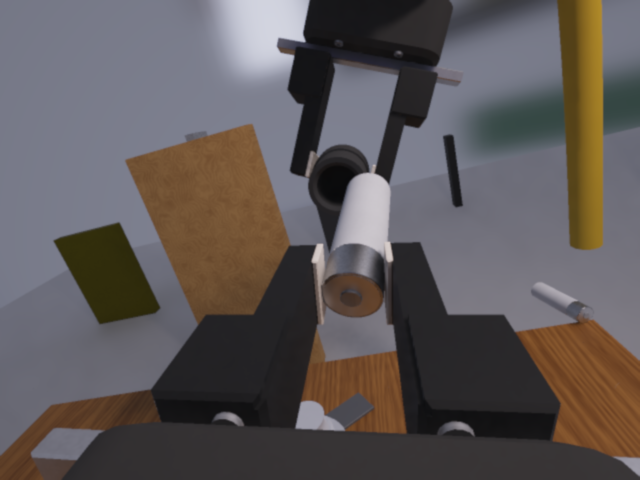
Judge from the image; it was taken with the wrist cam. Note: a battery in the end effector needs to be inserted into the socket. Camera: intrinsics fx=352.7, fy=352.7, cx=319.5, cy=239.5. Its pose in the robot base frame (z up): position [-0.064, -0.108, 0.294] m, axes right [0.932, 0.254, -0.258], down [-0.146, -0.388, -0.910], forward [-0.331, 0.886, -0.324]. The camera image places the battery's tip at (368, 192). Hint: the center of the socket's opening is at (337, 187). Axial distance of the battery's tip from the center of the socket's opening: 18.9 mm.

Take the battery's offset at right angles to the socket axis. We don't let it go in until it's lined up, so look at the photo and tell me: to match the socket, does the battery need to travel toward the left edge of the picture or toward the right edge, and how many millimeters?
Toward the left edge, 16 mm
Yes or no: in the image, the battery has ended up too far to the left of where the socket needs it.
No
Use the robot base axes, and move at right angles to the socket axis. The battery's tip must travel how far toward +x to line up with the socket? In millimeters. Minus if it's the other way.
-16
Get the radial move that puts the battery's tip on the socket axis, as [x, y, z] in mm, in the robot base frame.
[-16.1, -2.3, 2.1]
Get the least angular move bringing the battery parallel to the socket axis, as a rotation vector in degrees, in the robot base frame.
[-13, -2, 8]
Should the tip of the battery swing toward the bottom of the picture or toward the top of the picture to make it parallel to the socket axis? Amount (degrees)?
15° down
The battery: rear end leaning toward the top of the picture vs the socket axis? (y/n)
no
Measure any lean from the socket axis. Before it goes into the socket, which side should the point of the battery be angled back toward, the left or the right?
It should be angled back toward the left.
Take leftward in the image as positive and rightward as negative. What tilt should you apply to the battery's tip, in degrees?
4°
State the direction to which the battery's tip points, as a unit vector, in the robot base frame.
[0.00, 0.97, 0.24]
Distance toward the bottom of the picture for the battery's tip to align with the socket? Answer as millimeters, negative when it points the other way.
2
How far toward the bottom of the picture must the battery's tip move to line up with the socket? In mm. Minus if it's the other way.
2
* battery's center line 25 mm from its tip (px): (363, 221)
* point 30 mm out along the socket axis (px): (332, 202)
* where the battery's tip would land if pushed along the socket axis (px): (368, 183)
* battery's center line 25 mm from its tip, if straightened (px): (368, 207)
